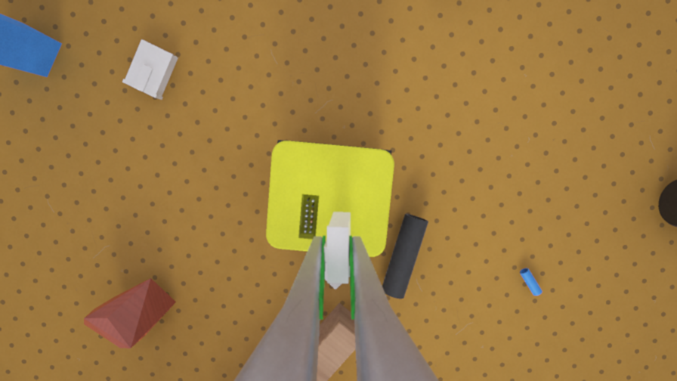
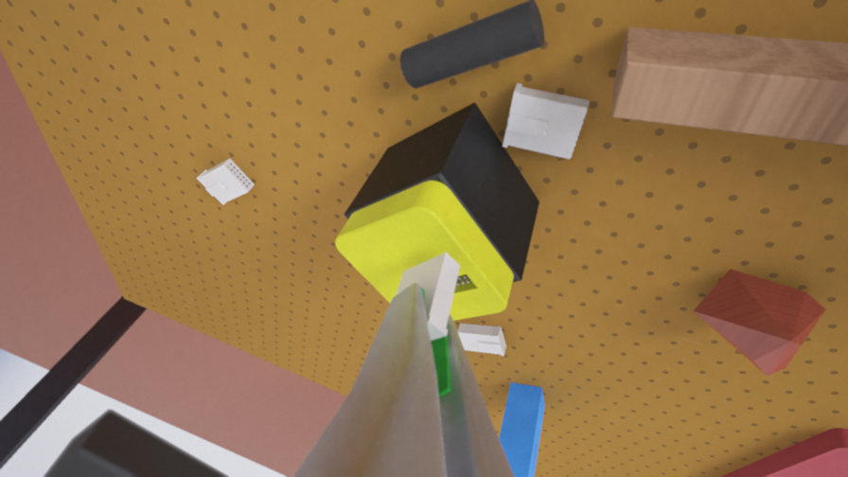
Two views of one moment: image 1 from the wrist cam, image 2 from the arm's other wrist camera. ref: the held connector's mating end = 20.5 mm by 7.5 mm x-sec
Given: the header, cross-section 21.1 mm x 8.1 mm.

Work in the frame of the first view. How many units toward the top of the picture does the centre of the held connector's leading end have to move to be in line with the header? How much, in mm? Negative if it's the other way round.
+6.8

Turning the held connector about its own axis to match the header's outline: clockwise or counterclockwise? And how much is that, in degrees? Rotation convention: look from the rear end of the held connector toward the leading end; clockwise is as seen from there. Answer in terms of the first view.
clockwise, 5°

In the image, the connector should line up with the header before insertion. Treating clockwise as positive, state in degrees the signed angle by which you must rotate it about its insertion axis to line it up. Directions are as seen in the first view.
+5°

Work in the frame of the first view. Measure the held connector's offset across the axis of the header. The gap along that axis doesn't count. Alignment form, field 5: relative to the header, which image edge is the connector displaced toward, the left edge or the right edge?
Right edge

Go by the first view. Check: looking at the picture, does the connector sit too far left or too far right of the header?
Too far right

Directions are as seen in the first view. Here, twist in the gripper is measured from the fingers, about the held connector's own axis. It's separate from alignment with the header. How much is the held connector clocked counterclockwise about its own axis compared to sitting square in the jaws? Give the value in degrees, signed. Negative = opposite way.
0

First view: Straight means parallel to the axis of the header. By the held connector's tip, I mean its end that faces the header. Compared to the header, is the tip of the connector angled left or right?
Right.

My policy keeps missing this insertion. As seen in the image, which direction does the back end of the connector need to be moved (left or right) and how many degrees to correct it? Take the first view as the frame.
Right, 4 degrees

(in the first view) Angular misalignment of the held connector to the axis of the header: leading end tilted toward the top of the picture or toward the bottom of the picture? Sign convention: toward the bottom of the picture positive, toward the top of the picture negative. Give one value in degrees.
-4

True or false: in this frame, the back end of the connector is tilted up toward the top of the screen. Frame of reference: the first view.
False
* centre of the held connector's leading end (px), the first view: (341, 234)
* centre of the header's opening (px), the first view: (308, 216)
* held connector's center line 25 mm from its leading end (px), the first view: (338, 252)
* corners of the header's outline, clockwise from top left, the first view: (301, 193), (319, 195), (315, 239), (298, 238)
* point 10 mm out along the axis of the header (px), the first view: (306, 220)
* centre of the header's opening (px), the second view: (449, 286)
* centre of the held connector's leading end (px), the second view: (431, 268)
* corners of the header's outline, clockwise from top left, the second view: (422, 284), (466, 274), (478, 288), (434, 297)
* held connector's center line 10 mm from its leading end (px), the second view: (424, 290)
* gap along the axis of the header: 6.4 mm
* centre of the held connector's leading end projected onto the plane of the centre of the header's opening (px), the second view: (436, 255)
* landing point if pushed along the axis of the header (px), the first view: (341, 231)
